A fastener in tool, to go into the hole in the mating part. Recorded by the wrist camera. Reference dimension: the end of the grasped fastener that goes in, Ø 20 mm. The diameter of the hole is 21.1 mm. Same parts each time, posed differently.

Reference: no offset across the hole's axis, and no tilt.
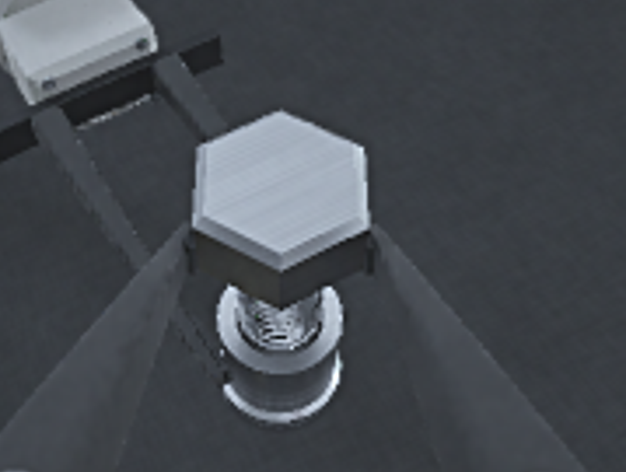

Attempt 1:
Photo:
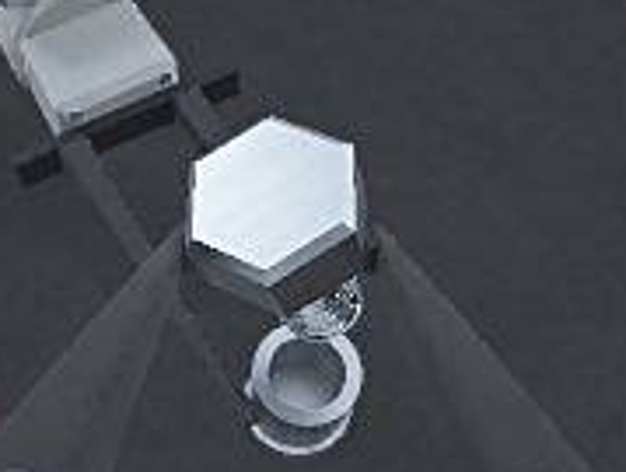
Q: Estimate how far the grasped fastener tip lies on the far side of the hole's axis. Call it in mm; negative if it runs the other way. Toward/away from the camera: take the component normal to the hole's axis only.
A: 6.3
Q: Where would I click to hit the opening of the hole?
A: (307, 372)
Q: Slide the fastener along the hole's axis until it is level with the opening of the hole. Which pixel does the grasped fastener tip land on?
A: (307, 349)
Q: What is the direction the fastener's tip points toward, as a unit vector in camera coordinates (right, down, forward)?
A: [0.22, 0.37, 0.90]

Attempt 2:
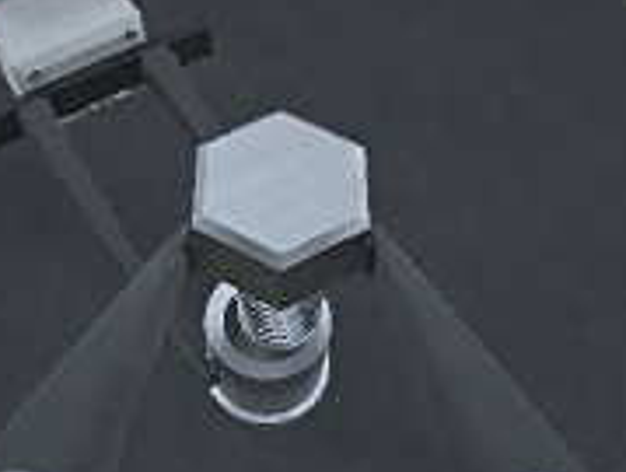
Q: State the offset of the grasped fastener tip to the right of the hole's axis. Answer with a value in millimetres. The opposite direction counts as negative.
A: 2.7
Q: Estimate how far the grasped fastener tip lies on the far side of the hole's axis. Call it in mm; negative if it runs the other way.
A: 1.8
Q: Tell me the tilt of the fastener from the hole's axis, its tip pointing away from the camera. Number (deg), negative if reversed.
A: -2
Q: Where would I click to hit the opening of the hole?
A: (267, 320)
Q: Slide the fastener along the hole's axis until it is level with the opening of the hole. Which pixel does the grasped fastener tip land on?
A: (279, 313)
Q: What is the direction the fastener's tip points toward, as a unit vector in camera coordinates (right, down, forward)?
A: [-0.01, 0.45, 0.90]

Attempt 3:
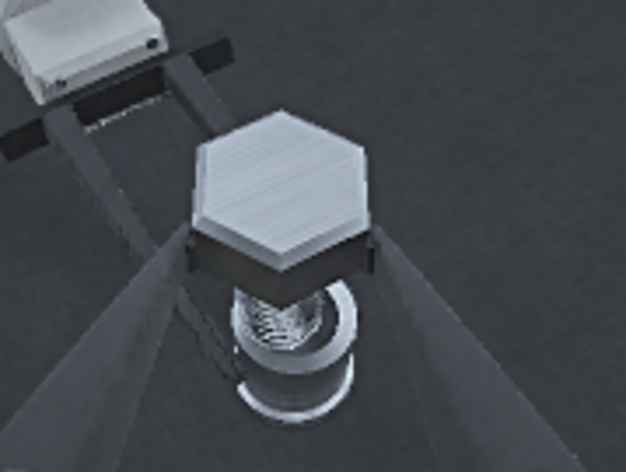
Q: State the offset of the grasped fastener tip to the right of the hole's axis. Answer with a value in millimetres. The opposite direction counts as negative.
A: -3.5
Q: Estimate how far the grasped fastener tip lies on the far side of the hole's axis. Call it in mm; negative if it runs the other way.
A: -0.2
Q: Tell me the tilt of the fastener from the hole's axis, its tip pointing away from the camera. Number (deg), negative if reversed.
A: 0
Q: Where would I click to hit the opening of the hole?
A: (294, 316)
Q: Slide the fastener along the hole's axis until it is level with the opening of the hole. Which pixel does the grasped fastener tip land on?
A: (279, 316)
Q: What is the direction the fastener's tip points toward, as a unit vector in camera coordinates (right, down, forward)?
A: [-0.01, 0.45, 0.90]

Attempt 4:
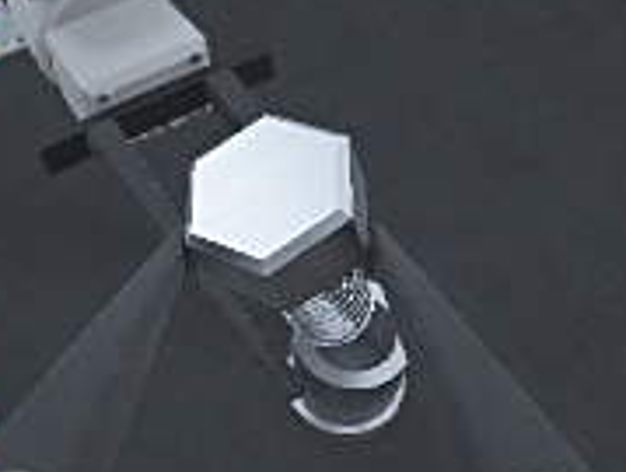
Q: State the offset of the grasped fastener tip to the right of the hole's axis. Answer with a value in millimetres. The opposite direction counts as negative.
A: -5.7
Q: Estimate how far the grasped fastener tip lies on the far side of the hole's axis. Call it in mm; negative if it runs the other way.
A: 0.9
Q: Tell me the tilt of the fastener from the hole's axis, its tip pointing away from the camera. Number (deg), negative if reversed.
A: 4
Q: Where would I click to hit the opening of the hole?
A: (354, 332)
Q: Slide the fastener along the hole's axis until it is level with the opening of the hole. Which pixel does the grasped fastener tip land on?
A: (331, 325)
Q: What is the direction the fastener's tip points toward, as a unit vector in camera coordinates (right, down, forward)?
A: [0.28, 0.42, 0.86]

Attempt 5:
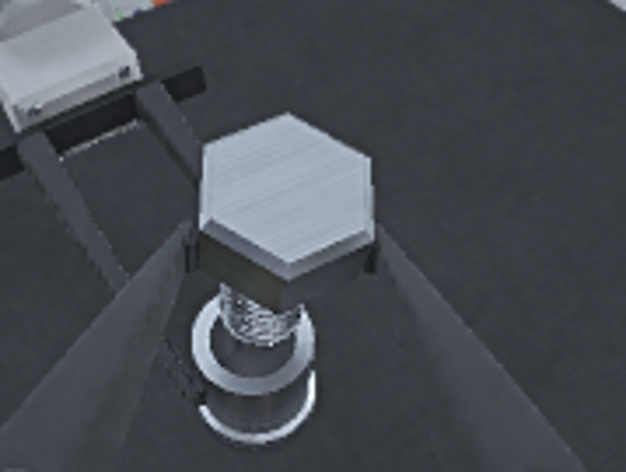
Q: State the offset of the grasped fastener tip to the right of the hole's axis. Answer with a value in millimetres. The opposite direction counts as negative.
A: 2.0
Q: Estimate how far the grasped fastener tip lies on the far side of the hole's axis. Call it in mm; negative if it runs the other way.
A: 4.1
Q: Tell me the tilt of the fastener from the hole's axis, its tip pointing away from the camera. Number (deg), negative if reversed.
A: 5
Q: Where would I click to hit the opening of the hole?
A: (252, 338)
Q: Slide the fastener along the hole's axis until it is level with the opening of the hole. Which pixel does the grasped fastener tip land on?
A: (260, 323)
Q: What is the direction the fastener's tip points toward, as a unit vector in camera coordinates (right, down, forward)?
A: [-0.13, 0.40, 0.91]

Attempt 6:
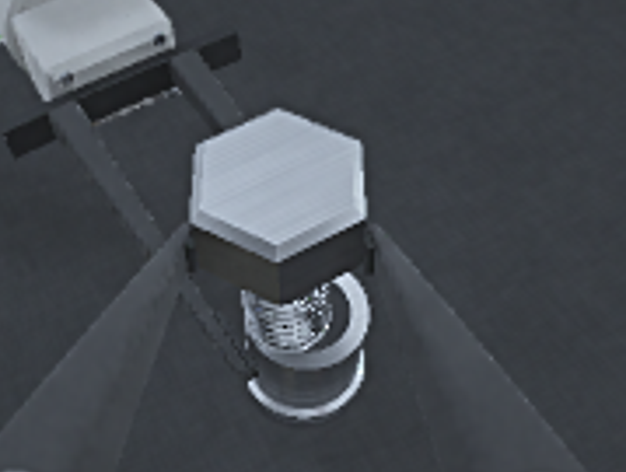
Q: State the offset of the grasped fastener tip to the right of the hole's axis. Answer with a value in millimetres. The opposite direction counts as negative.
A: -4.3
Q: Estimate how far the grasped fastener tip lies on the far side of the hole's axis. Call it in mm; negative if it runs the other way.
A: -2.1
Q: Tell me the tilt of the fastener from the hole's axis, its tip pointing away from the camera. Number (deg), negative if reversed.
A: -2
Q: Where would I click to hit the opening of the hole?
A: (306, 311)
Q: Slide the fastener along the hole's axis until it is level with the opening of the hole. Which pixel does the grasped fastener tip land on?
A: (287, 318)
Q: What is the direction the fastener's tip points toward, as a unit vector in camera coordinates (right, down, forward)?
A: [0.04, 0.49, 0.87]

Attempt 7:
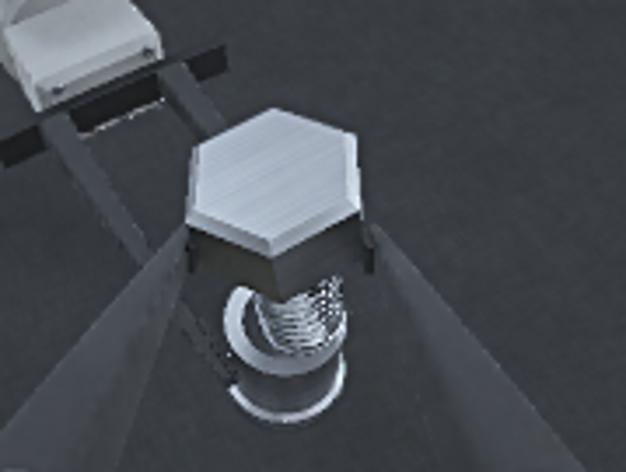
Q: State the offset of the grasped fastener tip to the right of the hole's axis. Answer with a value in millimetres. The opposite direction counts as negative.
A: 4.3
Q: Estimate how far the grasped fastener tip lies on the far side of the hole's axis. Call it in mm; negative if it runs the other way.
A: -3.4
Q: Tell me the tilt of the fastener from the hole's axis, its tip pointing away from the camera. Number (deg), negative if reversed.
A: -4
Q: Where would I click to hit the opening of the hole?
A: (285, 319)
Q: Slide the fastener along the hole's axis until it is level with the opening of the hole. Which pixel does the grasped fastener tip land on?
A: (302, 332)
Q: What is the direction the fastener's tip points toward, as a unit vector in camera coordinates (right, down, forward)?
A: [0.13, 0.51, 0.85]
